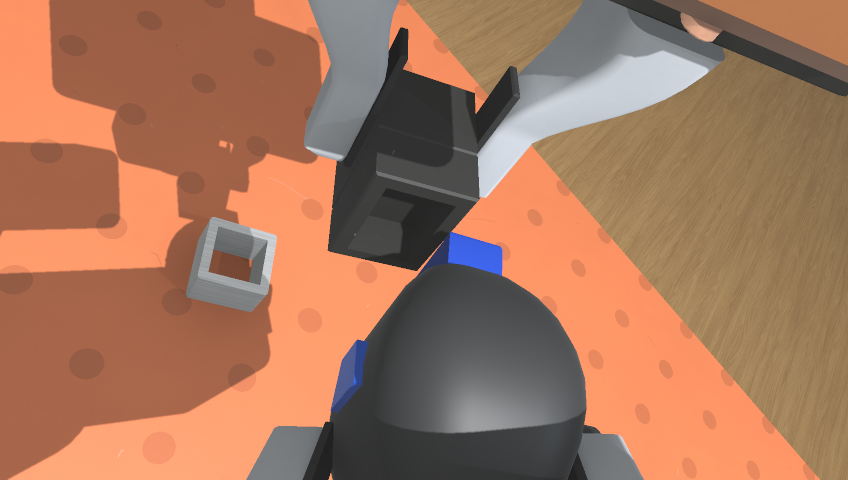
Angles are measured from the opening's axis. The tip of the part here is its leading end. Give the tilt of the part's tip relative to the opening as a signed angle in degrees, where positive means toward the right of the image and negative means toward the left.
+4.2°

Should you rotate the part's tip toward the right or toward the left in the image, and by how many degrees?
Toward the left, 4.2°

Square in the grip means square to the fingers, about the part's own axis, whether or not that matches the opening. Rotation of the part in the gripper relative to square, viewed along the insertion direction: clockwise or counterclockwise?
Clockwise

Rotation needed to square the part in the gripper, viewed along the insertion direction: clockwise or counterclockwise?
Counterclockwise

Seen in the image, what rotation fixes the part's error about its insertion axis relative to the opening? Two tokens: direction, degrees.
clockwise 2.5

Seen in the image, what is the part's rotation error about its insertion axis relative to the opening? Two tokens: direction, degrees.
anticlockwise 2.5

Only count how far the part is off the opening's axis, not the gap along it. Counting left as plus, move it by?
9.8 mm

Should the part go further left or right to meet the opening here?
left

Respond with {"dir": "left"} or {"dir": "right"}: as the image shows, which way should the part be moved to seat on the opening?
{"dir": "left"}

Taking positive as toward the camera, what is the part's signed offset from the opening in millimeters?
-7.4 mm

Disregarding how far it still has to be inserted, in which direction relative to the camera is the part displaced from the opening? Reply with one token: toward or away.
away

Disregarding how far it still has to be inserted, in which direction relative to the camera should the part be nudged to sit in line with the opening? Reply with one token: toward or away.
toward

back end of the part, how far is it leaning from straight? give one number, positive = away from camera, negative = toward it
-2.2°

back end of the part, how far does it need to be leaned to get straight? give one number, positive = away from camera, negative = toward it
+2.2°

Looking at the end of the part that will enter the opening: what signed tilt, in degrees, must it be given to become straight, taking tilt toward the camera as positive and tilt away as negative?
2.2°
